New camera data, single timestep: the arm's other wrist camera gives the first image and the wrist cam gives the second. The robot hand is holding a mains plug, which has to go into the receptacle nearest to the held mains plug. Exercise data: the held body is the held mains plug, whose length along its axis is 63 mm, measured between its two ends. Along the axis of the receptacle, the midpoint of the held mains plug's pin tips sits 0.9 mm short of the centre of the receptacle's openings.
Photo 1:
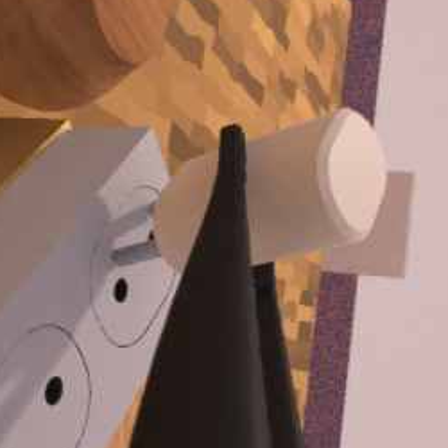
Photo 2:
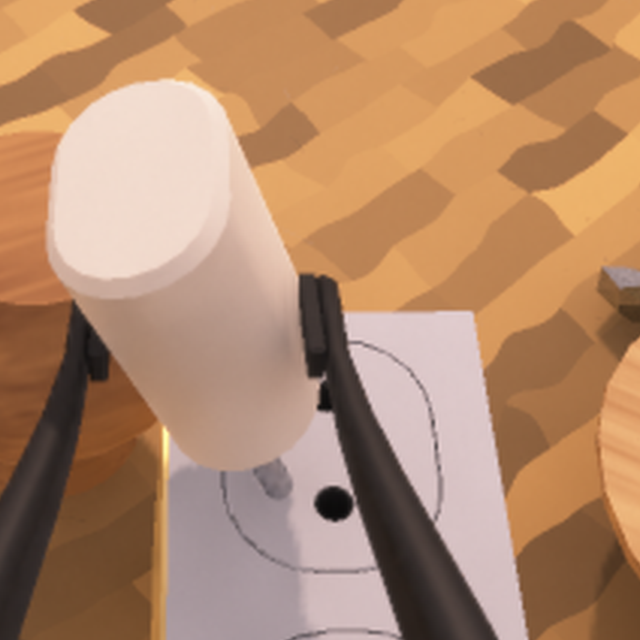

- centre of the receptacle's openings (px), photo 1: [138, 264]
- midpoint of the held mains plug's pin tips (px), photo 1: [135, 233]
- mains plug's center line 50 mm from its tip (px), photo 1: [305, 185]
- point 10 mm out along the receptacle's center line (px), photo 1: [173, 266]
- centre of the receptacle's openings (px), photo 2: [330, 448]
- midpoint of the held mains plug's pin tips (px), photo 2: [277, 432]
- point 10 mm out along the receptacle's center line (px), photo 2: [334, 413]
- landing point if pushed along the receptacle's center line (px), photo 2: [277, 435]
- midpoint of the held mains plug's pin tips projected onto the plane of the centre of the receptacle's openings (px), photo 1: [132, 233]
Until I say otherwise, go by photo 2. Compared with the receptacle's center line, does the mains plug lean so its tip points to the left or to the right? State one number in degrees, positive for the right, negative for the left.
17
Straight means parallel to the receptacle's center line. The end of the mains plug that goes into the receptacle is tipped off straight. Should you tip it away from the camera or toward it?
toward
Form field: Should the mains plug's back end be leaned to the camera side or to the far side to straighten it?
The back end should be leaned 4° to the far side.
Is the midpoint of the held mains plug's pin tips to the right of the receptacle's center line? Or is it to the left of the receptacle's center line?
left
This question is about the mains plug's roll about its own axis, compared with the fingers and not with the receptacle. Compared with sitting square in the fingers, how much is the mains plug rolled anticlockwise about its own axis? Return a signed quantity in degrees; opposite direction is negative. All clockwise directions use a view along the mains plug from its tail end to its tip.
0
